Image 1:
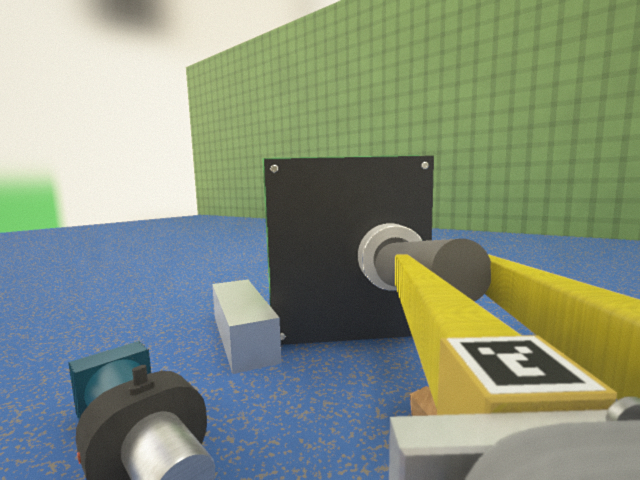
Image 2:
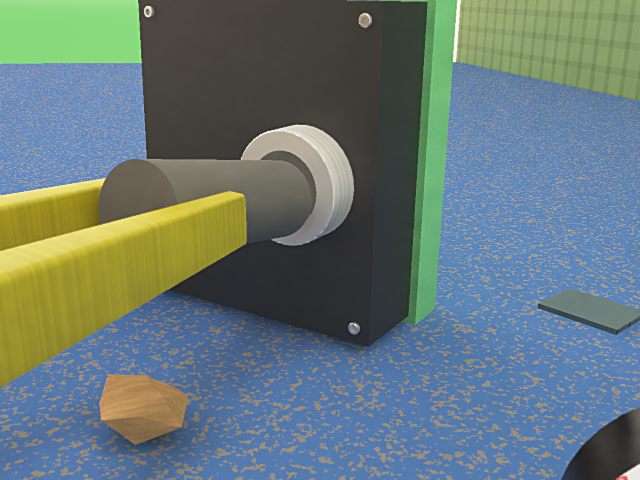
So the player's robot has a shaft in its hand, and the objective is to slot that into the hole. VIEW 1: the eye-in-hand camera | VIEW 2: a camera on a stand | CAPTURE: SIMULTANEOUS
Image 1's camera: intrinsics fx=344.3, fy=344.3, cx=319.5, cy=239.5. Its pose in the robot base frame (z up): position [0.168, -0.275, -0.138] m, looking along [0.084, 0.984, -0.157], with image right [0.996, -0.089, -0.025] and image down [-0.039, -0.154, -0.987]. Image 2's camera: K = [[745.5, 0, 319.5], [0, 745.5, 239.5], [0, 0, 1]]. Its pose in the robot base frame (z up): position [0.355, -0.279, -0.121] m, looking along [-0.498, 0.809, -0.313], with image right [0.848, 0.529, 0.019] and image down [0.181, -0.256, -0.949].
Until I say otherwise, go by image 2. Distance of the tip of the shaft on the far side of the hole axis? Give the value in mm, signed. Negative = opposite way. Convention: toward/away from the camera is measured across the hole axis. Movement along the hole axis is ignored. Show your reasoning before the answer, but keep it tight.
Image 2: tip at [277, 199], hole at [283, 188]
Image 1: tip at [396, 264], hole at [394, 258]
Let g be the gap along the axis, d the offset away from image 2's camera, and s the offset downward in image 2
s ≈ 2.3 mm
In image 2 it looks 2.9 mm out along the axis: 0.6 g + 0.8 d - 0.01 s = 2.9
In image 1 it looks 2.5 mm out along the axis: 0.36 g - 0.46 d + 0.81 s = 2.5
Solving: g = 3.3 mm, d = 1.2 mm
Final answer: 1.2

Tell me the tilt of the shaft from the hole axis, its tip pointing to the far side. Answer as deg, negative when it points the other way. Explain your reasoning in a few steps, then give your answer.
Tip at [277, 199]
50 mm back along its center line: [177, 207]
If it were straight, that would be at [166, 239]
The difference has a component of 19.2 px to the near side
At about 2.76 px/mm, that's 19.2 / 2.76 = 7.0 mm
Its rear end leans asin(7.0 / 50) = 8° that way, so its tip points to the far side
Final answer: 8

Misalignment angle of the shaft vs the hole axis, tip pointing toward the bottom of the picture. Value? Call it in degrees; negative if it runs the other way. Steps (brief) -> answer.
Tip at [277, 199]
50 mm back along its center line: [177, 207]
If it were straight, that would be at [166, 239]
The difference has a component of 26.9 px toward the top of the picture
At about 3.92 px/mm, that's 26.9 / 3.92 = 6.9 mm
Its rear end leans asin(6.9 / 50) = 8° that way, so its tip points toward the bottom of the picture
Final answer: 8

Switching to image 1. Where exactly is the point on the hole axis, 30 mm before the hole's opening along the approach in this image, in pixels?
[414, 271]

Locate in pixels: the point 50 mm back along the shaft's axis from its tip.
[441, 269]

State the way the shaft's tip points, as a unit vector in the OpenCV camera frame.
[-0.15, 0.03, 0.99]

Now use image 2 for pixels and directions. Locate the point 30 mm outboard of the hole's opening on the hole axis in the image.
[223, 210]

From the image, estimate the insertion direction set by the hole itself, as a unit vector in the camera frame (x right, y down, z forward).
[0.53, -0.26, 0.81]

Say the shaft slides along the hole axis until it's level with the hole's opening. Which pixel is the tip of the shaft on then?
[283, 196]

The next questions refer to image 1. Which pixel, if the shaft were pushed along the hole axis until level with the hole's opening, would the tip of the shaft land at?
[394, 263]

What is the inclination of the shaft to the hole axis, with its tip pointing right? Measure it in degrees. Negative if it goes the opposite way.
-4

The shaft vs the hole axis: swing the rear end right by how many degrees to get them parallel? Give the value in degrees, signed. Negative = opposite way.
-4
